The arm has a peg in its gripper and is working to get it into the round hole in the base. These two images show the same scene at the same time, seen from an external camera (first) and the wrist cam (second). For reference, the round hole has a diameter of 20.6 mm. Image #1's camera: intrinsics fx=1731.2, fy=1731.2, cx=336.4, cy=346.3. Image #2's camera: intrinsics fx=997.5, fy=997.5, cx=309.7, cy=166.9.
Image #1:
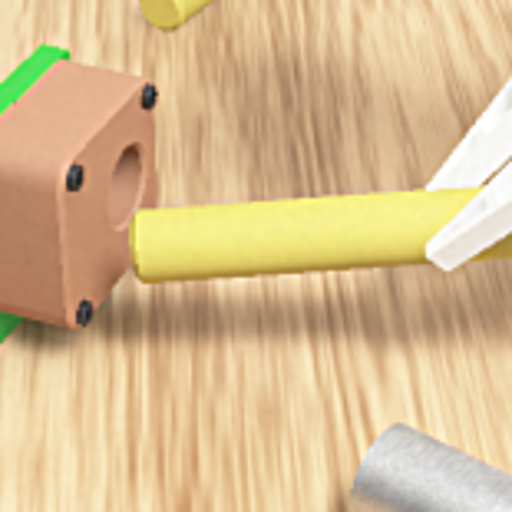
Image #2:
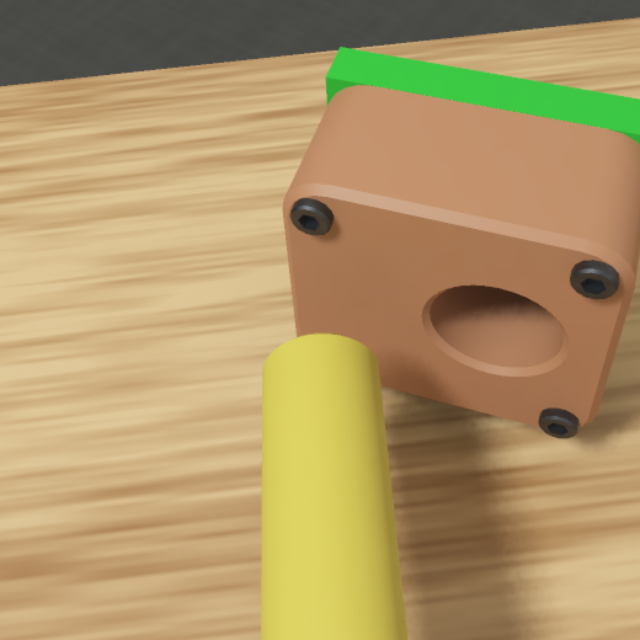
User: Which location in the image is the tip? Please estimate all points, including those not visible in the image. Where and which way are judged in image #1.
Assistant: x=133, y=248
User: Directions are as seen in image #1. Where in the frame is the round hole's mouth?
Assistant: x=127, y=186
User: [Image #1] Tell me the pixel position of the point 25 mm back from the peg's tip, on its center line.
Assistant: x=239, y=240
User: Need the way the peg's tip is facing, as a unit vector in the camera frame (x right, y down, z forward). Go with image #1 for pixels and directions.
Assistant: [-1.00, 0.07, 0.02]
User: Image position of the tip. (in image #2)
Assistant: x=320, y=363
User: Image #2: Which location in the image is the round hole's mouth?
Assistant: x=493, y=332
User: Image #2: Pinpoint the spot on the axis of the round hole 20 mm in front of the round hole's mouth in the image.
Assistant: x=464, y=447
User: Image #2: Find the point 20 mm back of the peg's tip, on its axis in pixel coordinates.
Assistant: x=326, y=480
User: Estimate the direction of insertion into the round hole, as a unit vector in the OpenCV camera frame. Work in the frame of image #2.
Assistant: [0.32, -0.70, 0.64]
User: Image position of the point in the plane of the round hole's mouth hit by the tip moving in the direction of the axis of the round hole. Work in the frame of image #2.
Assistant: x=345, y=297
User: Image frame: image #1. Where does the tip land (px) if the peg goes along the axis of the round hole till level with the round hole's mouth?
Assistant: x=84, y=236
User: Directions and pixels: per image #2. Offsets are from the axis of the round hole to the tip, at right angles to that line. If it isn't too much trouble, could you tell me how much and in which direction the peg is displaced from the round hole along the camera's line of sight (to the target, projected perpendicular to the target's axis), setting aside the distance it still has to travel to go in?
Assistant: 4 mm away from the camera
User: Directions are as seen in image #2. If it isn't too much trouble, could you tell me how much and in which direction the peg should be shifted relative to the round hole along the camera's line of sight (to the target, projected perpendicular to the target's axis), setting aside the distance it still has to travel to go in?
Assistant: 4 mm toward the camera
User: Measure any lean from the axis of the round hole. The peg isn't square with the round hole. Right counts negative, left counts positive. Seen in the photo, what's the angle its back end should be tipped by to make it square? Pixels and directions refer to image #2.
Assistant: 20°
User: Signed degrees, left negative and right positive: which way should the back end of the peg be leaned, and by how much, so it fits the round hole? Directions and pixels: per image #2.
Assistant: -20°
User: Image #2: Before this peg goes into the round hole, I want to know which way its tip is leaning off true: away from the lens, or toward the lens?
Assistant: Away from the lens
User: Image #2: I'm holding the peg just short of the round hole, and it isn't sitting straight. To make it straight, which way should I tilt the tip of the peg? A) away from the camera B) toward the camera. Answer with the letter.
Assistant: B
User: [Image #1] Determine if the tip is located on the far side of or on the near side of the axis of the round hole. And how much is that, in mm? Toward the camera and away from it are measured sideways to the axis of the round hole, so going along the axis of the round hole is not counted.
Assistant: 19 mm to the near side
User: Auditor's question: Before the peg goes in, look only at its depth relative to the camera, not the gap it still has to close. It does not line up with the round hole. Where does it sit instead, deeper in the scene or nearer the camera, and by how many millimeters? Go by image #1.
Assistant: Nearer the camera, 19 mm
